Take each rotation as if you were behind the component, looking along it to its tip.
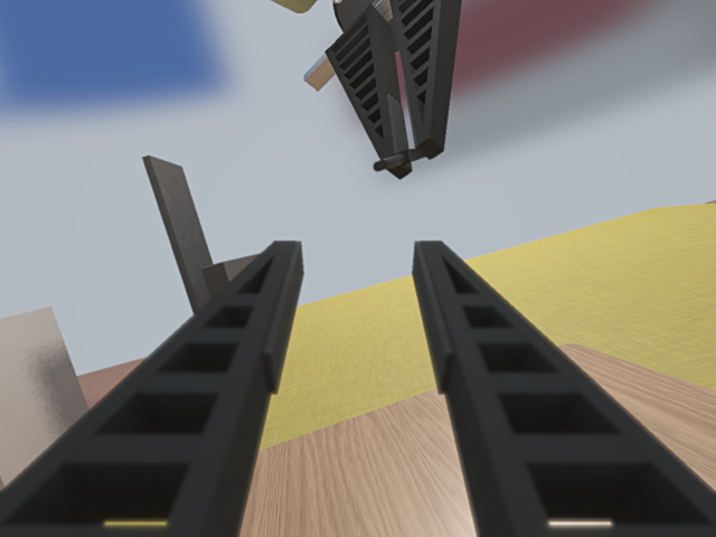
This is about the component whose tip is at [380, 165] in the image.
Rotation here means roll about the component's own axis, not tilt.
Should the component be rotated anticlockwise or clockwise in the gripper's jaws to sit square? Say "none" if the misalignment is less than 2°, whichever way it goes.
Clockwise
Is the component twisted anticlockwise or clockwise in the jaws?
Anticlockwise
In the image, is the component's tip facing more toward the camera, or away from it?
Toward
